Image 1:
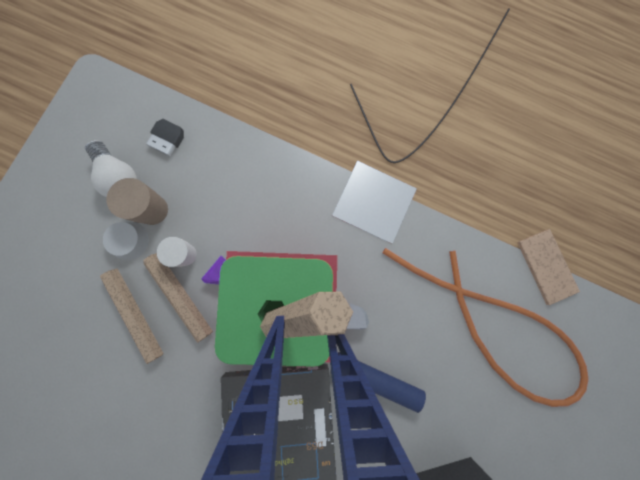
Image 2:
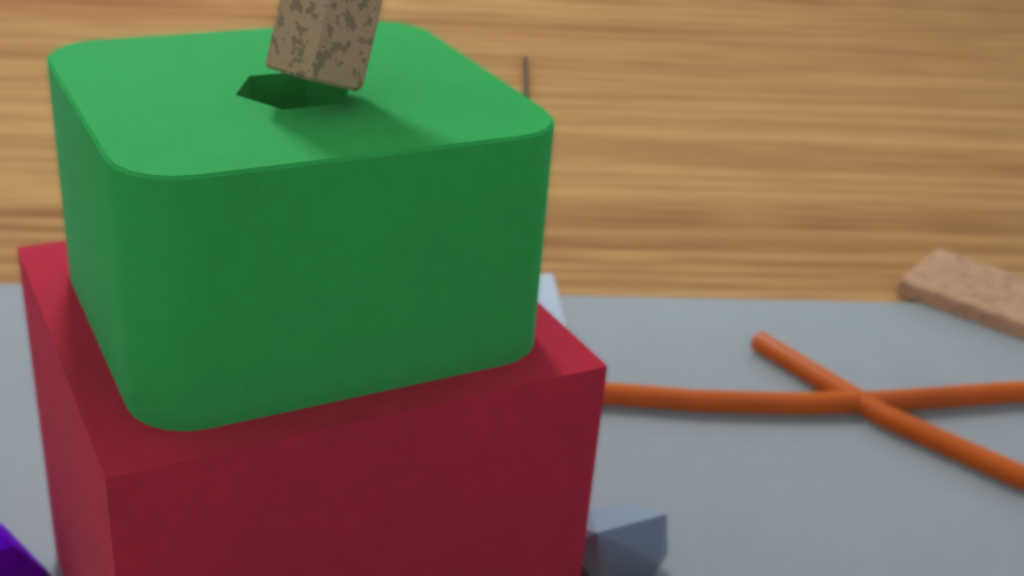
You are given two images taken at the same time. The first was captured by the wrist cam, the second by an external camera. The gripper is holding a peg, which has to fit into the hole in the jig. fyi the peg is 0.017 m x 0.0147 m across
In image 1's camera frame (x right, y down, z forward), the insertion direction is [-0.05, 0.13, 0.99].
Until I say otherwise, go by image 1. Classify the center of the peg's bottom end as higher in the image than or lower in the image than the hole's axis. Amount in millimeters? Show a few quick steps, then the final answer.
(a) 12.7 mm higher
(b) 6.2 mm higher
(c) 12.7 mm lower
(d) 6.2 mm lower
Tip at (274, 325), hole at (273, 314)
Gap along the axis ≈ 3.6 mm
Pushed straight in, it lands at (274, 324)
Its miss has a component of 10.5 px down in the image
Scale that way ≈ 1.69 px/mm
Offset = 10.5 / 1.69 = 6.2 mm
Answer: d

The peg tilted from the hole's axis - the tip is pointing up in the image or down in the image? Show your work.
Tip at (274, 325)
50 mm back along its center line: (298, 320)
If it were straight, that would be at (263, 340)
The difference has a component of 18.9 px up in the image
At about 2.28 px/mm, that's 18.9 / 2.28 = 8.3 mm
Its rear end leans asin(8.3 / 50) = 10° that way, so its tip points down in the image
Answer: Down

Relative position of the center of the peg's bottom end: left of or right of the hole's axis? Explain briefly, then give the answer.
Tip at (274, 325), hole at (273, 314)
Gap along the axis ≈ 3.6 mm
Pushed straight in, it lands at (274, 324)
Its miss has a component of 1.5 px right
Scale that way ≈ 1.66 px/mm
Offset = 1.5 / 1.66 = 0.9 mm
Answer: Right

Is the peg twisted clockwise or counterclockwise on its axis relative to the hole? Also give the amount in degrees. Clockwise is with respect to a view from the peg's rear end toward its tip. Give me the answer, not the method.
4 degrees counterclockwise
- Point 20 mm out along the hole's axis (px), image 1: (269, 317)
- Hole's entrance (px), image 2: (294, 89)
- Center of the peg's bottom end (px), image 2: (314, 79)
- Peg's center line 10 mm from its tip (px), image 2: (329, 15)
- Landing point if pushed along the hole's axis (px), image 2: (314, 101)

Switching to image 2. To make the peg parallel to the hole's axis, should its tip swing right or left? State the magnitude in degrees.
13 degrees right

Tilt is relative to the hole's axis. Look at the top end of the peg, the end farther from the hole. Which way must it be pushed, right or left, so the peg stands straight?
Left
